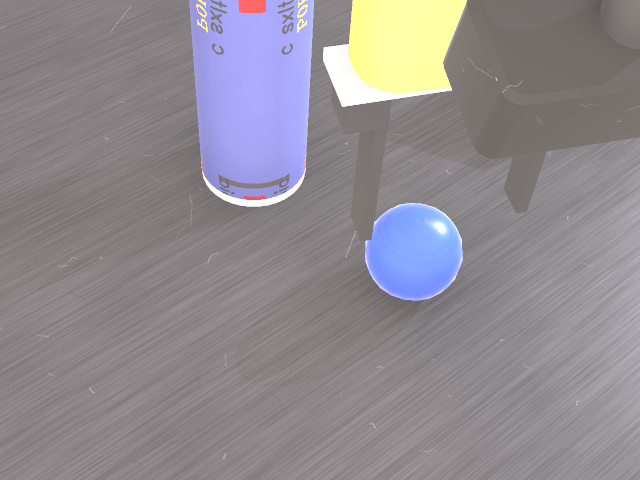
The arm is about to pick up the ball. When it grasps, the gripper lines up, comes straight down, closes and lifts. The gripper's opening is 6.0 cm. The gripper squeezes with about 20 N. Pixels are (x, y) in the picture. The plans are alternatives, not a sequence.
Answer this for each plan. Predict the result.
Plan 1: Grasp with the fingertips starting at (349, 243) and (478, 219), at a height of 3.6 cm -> It slips out of the fingers as they lift.
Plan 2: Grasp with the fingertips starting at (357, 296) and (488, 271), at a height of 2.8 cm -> It slips out as the fingers close.
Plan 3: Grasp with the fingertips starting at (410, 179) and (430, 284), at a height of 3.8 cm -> It slips out of the fingers as they lift.
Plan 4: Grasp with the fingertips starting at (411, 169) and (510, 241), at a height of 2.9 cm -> The fingers miss it, and close on air.
